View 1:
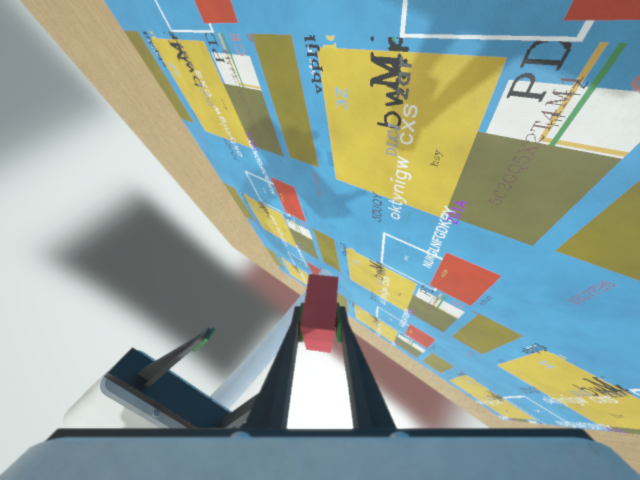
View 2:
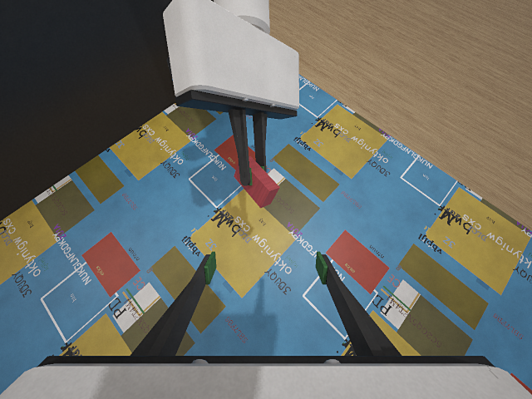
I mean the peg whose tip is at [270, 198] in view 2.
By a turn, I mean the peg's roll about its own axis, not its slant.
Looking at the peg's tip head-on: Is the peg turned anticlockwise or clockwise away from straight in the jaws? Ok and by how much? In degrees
6 degrees anticlockwise

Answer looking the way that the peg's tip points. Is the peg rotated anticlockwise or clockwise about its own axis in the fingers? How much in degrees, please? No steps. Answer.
6 degrees clockwise
